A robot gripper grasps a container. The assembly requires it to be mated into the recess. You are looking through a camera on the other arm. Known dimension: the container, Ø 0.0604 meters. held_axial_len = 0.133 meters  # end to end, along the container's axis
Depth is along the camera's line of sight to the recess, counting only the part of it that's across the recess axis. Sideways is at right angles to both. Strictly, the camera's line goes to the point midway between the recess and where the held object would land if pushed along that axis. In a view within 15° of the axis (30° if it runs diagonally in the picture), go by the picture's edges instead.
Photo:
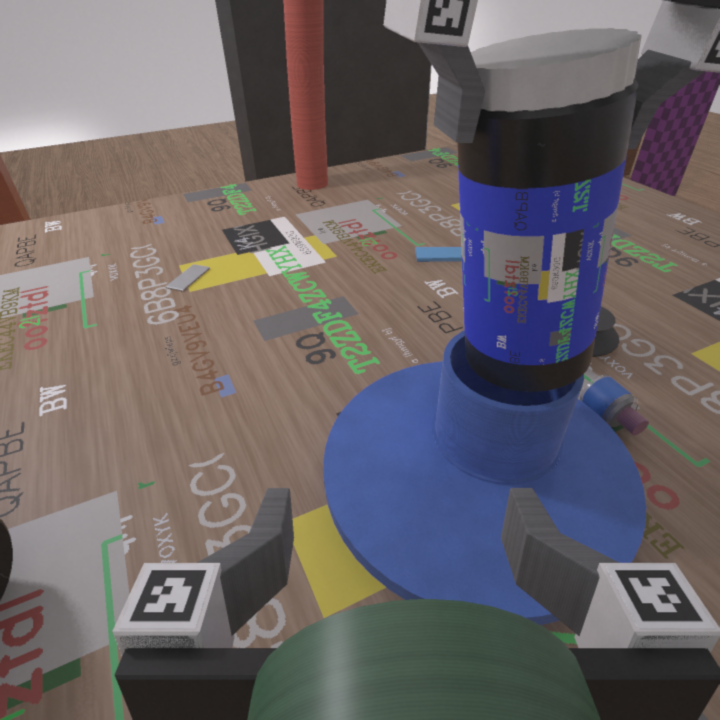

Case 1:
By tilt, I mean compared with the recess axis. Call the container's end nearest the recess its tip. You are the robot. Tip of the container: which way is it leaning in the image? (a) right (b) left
a
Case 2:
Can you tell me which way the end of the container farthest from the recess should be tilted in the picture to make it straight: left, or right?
Right
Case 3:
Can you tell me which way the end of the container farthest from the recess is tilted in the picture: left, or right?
Left
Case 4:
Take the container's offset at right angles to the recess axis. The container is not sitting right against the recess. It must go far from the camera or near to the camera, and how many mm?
Near to the camera, by 4.4 mm.
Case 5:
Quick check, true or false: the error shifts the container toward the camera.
False
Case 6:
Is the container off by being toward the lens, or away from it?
Away from the lens, 4.4 mm.
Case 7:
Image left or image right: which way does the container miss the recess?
Image right
